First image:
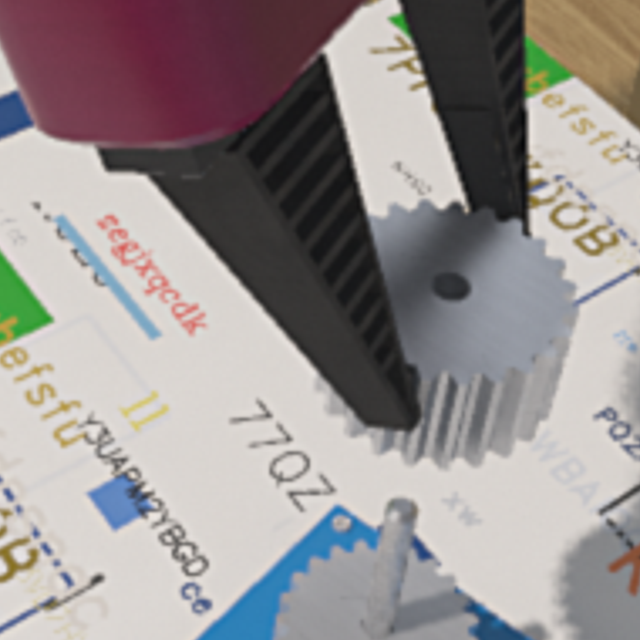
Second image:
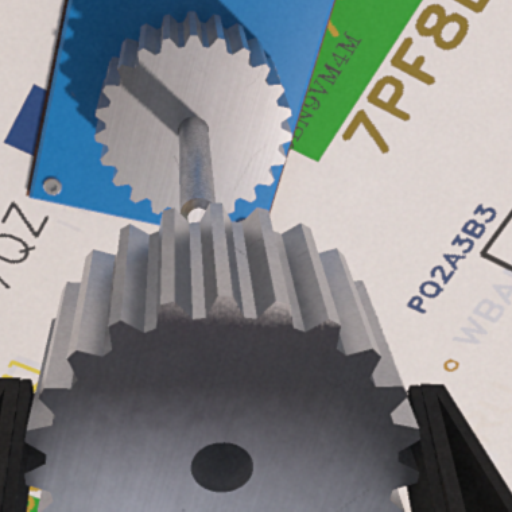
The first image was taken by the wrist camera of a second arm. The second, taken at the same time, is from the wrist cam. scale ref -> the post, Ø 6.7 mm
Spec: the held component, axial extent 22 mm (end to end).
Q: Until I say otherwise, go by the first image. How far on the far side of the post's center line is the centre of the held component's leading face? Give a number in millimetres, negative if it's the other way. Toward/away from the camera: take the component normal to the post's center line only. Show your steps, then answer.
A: The first image: leading end at (433, 372), post at (402, 505)
The second image: leading end at (213, 351), post at (198, 218)
Let g be the gap along the axis, d the offset away from the first image's camera, and s the offset to the right in the first image
s ≈ 0.5 mm
In the first image it looks 24.4 mm out along the axis: 0.61 g + 0.79 d = 24.4
In the second image it looks 0.9 mm across the axis (right is positive): -0.98 d - 0.18 s = 0.9
Solving: g = 41.3 mm, d = -1.0 mm
Answer: -1.0

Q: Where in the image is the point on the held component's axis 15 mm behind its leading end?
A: (445, 315)

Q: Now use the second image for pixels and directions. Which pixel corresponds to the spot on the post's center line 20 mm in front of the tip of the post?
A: (202, 275)

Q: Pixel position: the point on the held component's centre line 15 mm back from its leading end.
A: (219, 425)

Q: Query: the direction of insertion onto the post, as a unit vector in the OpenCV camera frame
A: [-0.01, -0.35, 0.94]

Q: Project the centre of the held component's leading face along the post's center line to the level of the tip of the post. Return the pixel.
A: (203, 214)

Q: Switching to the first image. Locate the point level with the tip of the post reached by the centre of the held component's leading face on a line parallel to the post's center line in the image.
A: (404, 510)
